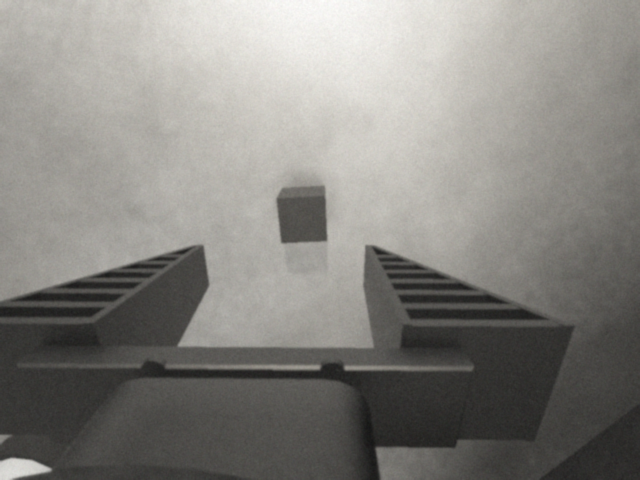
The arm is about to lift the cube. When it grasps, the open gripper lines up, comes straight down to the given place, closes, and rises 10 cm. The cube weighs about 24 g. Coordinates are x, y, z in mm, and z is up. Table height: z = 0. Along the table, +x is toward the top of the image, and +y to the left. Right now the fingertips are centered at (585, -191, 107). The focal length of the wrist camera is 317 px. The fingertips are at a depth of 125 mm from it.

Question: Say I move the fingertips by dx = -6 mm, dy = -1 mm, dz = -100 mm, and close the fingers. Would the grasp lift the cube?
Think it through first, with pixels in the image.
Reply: Open fingertips: (259, 209) and (348, 209)
Their height above the table: 7 mm
Way in: clear.
The fingers overlap it by 23 mm from their tips.
Width at the pads: 30 mm
Once gripped, the pads press on it head-on.
Weight: about 24 g
Center of mass: (303, 213), 1 mm horizontally from the middle of where it's gripped
The pads can hold that.
Answer: Yes.

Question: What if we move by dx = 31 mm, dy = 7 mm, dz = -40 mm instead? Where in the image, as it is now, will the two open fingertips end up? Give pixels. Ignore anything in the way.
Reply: (212, 168) and (343, 168)

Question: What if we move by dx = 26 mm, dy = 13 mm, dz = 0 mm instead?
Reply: (161, 202) and (331, 202)

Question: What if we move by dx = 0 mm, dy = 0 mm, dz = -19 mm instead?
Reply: (221, 246) and (359, 246)

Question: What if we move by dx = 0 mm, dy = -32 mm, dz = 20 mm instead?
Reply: (282, 292) and (468, 293)
